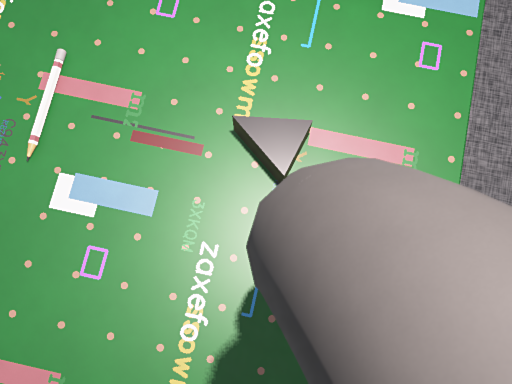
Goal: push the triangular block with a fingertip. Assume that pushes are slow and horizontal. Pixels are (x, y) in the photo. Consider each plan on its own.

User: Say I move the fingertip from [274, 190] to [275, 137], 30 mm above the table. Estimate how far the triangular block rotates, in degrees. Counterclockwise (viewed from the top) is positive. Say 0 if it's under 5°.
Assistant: 21

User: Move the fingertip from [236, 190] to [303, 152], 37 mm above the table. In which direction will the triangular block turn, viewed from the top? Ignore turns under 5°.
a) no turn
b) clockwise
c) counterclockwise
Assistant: c

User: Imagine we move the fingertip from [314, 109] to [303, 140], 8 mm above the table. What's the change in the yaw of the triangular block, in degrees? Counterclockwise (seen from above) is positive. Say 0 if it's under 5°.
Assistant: -30

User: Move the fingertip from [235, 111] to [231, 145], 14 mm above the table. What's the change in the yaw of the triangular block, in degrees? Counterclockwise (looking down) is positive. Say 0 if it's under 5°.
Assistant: 38

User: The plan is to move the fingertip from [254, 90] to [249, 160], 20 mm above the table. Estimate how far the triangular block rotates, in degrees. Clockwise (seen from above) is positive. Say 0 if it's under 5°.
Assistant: -63

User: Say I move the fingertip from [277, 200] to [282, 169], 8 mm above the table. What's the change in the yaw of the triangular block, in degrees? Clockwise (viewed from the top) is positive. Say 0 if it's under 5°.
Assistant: -30

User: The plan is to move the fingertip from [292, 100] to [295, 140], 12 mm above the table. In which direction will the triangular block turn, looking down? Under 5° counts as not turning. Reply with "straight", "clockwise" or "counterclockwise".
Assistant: clockwise

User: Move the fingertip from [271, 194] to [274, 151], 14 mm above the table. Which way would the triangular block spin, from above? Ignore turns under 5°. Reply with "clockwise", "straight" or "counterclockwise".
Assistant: counterclockwise
